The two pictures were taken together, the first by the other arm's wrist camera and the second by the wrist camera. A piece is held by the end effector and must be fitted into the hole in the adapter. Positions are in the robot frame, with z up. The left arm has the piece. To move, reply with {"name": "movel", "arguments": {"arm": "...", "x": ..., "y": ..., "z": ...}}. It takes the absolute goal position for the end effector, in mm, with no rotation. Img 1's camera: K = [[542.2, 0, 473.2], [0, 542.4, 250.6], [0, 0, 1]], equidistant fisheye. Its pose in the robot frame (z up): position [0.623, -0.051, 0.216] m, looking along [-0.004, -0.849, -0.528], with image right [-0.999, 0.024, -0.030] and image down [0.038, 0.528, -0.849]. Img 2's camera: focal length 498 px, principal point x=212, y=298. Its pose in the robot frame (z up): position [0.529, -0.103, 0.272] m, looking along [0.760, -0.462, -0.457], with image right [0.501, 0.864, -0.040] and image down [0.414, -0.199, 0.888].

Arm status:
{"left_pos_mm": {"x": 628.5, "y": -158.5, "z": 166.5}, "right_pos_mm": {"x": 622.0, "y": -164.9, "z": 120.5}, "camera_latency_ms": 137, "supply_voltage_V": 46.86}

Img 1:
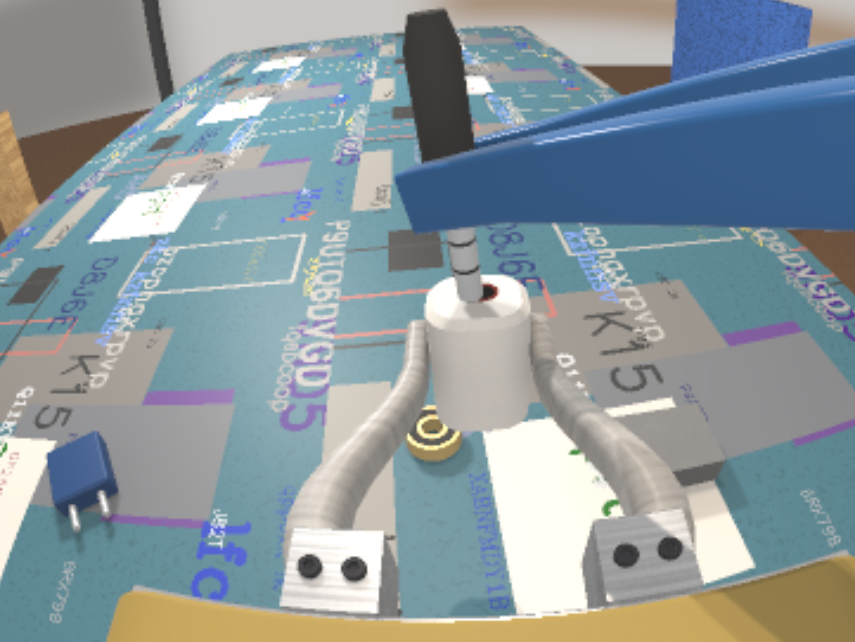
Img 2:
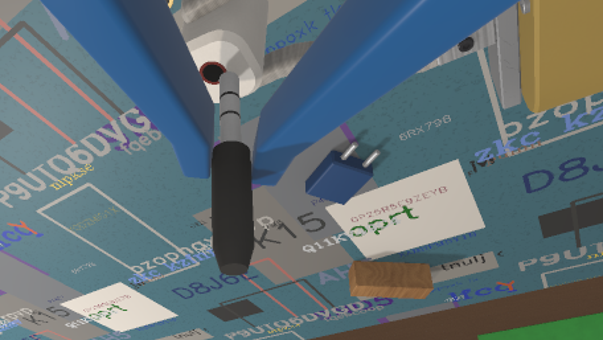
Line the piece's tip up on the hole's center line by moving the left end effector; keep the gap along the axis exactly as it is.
{"name": "movel", "arguments": {"arm": "left", "x": 625.9, "y": -163.0, "z": 166.2}}
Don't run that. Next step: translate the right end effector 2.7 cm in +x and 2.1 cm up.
{"name": "movel", "arguments": {"arm": "right", "x": 649.0, "y": -164.9, "z": 141.5}}
